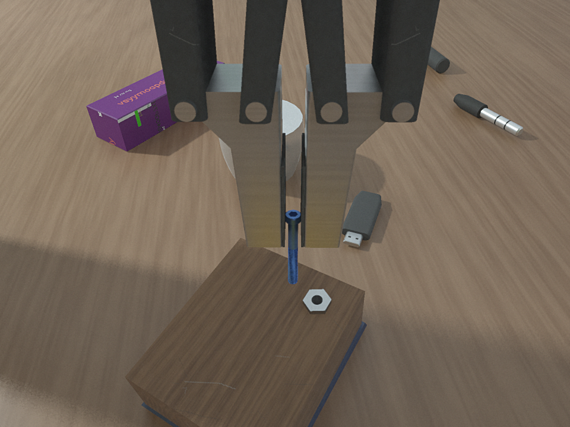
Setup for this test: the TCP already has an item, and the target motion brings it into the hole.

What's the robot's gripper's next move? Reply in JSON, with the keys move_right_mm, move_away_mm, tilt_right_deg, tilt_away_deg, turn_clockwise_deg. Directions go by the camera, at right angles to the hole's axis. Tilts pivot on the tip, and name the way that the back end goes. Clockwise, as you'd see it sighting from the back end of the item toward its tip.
{"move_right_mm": 7.6, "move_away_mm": 5.0, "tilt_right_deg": -4, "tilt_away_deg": -9, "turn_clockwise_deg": 0}
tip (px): [292, 281]
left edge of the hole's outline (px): [311, 300]
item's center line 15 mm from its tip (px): [293, 244]
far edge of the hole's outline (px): [316, 295]
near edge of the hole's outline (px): [317, 304]
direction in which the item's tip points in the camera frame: [0.01, 0.80, 0.61]
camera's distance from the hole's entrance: 16.0 cm
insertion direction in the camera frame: [0.06, 0.69, 0.72]
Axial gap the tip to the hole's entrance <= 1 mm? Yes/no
no
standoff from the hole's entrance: 19.2 mm
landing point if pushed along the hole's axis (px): [295, 313]
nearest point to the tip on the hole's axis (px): [316, 266]
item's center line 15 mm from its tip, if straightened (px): [290, 250]
